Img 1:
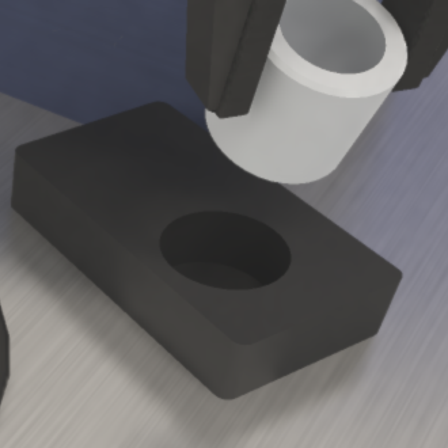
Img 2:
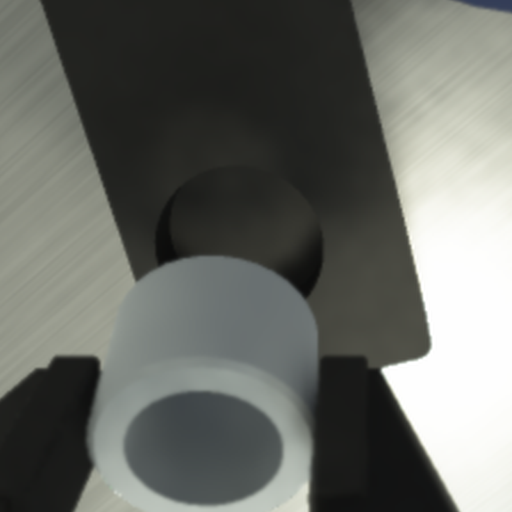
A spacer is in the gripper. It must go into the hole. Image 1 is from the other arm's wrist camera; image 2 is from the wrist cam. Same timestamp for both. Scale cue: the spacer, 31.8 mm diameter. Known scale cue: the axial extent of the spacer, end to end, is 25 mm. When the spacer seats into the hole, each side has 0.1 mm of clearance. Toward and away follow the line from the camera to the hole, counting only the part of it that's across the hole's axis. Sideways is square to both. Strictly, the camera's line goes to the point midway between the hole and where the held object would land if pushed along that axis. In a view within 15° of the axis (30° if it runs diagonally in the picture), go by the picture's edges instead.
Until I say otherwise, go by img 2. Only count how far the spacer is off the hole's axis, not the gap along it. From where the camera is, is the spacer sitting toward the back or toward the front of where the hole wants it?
back
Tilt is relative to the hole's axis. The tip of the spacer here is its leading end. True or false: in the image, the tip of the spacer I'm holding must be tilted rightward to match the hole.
True
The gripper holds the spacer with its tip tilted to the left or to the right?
The tip is tilted to the left.
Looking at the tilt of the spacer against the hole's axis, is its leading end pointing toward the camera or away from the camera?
Toward
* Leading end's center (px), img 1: (275, 125)
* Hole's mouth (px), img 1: (224, 248)
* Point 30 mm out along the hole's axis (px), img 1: (255, 137)
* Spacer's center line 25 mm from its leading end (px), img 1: (332, 31)
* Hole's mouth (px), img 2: (239, 249)
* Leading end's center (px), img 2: (217, 340)
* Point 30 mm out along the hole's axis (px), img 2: (217, 297)
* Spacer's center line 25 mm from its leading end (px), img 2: (204, 451)
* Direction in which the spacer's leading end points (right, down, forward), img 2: [-0.07, -0.59, 0.81]
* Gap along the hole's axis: 35.7 mm
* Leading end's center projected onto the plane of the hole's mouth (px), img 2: (243, 276)
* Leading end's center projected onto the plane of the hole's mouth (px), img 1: (236, 261)
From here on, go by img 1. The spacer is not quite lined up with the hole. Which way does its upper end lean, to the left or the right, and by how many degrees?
To the right, 12.5°
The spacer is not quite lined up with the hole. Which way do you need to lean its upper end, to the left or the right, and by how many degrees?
To the left, 12.5°
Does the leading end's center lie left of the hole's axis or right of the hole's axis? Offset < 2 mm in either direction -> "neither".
Right
